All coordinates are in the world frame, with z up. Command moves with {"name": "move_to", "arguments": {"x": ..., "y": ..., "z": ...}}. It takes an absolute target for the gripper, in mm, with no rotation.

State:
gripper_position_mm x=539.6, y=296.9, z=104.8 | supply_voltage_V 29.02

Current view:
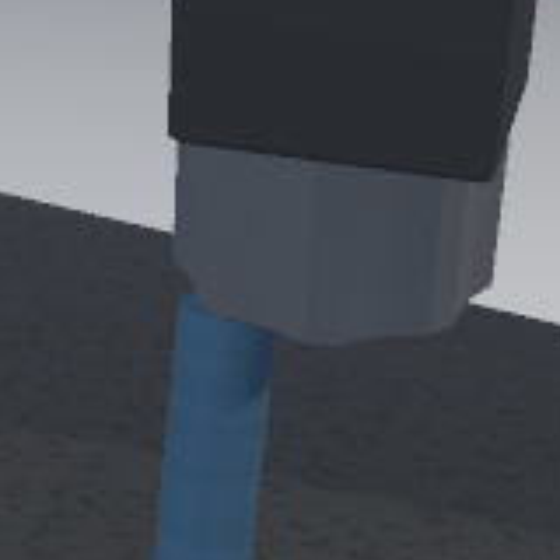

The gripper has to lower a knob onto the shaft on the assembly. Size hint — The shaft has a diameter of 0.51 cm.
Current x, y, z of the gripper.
x=539.6, y=296.9, z=104.8

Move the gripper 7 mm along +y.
{"name": "move_to", "arguments": {"x": 539.6, "y": 303.9, "z": 104.8}}
